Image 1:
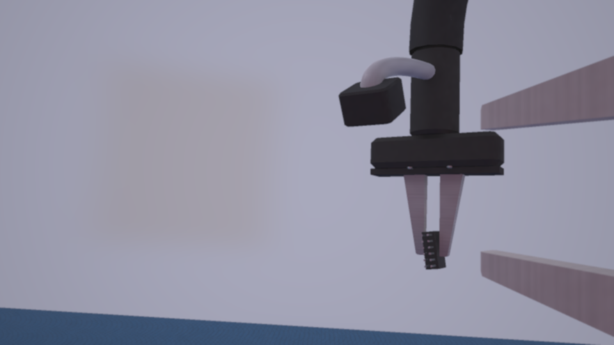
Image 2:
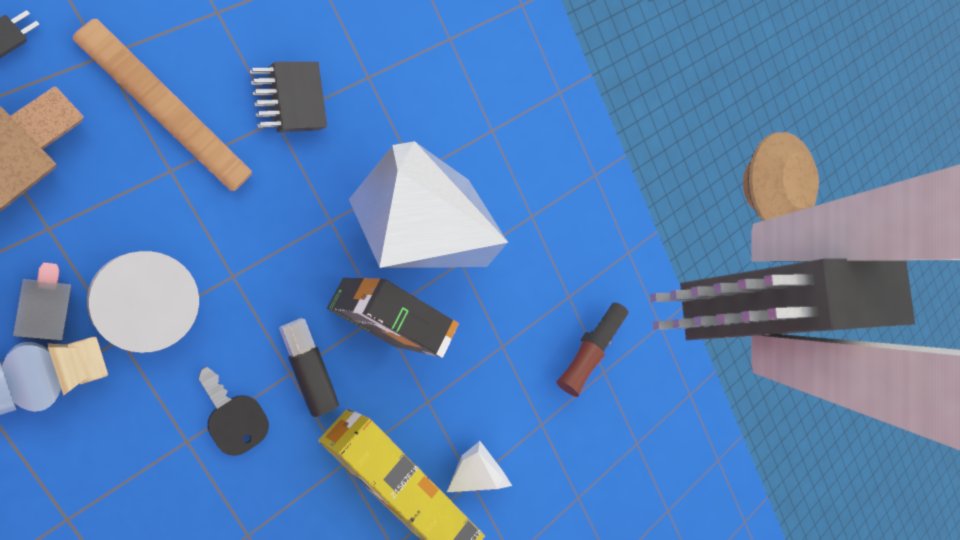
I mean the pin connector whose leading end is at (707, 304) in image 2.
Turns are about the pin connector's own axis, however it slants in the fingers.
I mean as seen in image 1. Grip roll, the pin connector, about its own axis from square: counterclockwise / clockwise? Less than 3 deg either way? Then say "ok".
Counterclockwise
